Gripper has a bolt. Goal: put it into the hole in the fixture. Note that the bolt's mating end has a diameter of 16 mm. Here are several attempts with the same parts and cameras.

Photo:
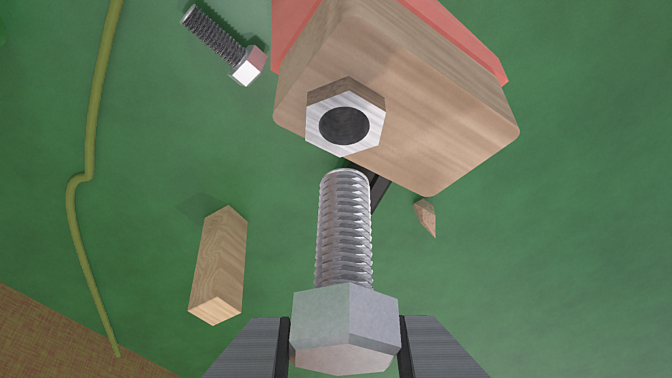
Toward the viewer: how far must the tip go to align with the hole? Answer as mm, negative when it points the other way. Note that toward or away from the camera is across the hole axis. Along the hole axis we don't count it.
+4.8

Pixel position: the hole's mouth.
[344, 126]

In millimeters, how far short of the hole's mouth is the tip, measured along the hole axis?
21.3 mm

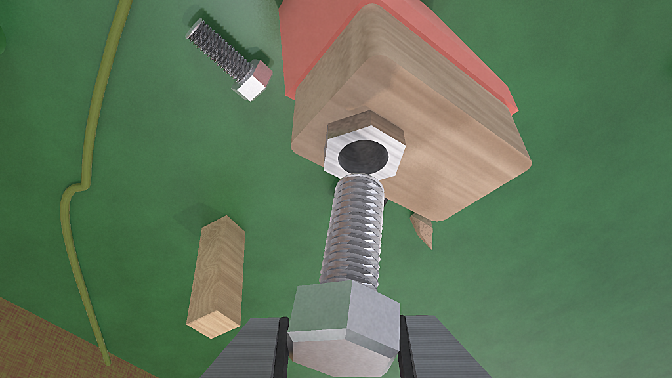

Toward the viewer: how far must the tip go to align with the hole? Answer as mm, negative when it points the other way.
-0.9

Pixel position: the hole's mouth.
[363, 158]

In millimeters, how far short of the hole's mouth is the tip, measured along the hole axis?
14.3 mm

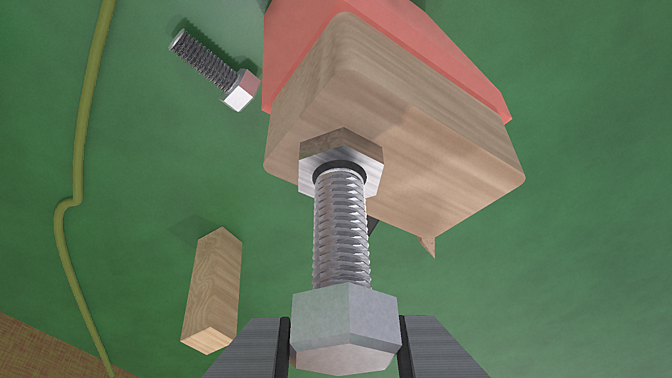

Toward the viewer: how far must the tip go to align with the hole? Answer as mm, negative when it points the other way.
0.0

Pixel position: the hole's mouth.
[339, 178]

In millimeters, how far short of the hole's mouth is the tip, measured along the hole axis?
1.9 mm
